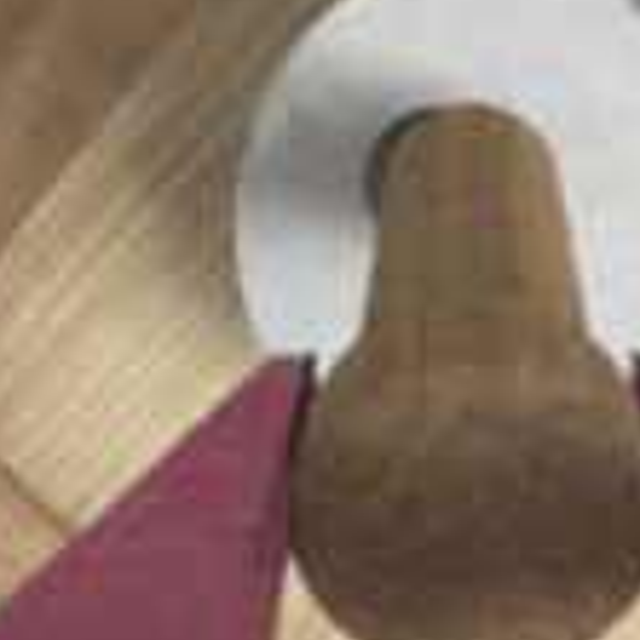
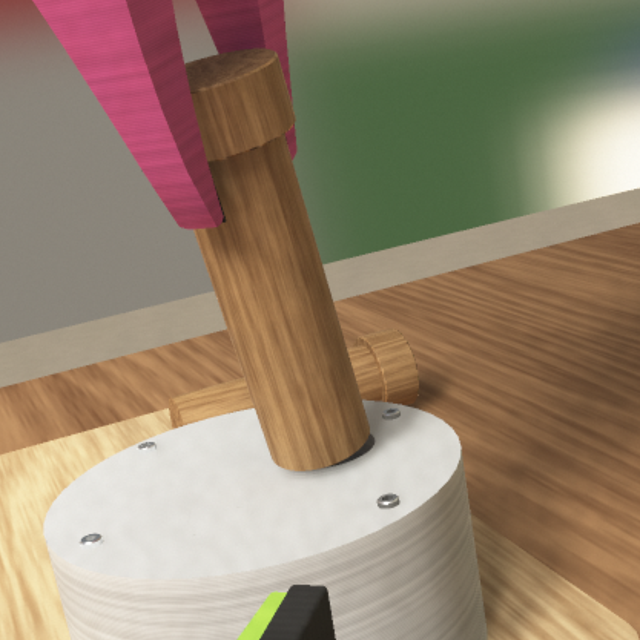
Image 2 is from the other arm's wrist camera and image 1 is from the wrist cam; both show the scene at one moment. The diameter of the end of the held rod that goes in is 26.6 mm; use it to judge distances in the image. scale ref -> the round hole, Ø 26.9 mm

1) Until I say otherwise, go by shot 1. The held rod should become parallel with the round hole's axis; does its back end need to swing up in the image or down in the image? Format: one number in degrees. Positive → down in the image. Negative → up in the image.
-1

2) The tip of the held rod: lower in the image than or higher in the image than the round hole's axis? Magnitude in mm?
2.1 mm higher

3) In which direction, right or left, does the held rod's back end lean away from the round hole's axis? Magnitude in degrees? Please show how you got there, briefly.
Tip at (473, 186)
50 mm back along its center line: (474, 318)
If it were straight, that would be at (389, 311)
The difference has a component of 82.8 px right
At about 8.16 px/mm, that's 82.8 / 8.16 = 10.1 mm
Its back end leans asin(10.1 / 50) = 12° that way, so its tip points left
So: 12° right
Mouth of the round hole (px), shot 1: (445, 188)
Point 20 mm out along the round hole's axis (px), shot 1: (415, 230)
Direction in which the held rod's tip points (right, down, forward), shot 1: [0.00, -0.34, 0.94]
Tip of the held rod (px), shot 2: (320, 440)
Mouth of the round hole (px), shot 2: (325, 448)
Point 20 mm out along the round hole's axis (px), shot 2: (312, 377)
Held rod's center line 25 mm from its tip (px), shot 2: (294, 357)
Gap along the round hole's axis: 4.5 mm
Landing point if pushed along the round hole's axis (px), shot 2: (323, 456)
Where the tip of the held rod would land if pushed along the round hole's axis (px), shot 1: (479, 178)

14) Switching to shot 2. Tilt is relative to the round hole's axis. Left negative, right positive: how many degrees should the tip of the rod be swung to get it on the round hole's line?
-6°

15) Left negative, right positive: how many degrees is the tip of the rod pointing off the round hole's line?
6°
